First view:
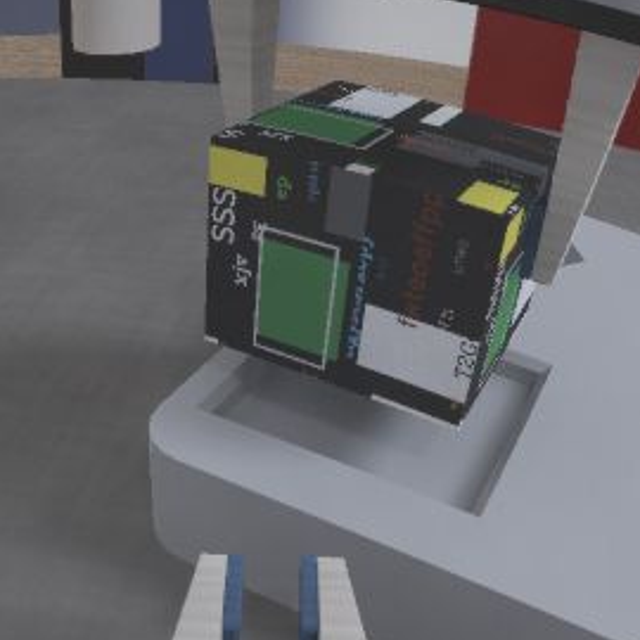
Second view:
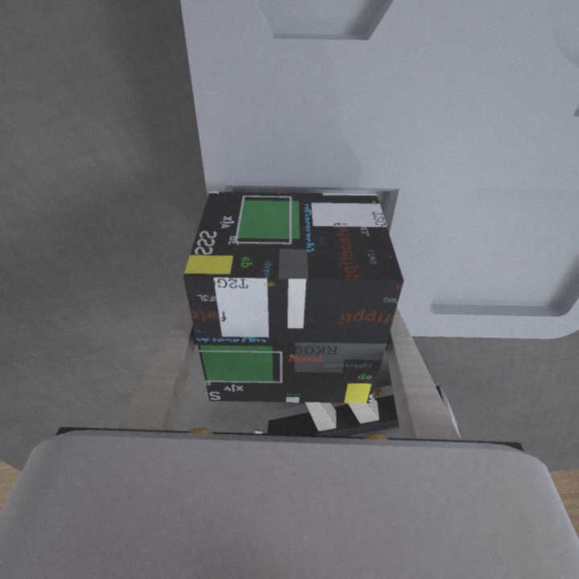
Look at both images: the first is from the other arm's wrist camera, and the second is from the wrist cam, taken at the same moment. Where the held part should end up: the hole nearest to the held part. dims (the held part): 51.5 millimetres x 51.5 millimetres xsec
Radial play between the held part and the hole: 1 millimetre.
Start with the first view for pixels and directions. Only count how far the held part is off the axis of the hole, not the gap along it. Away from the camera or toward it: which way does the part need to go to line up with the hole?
toward
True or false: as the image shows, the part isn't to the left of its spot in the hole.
False
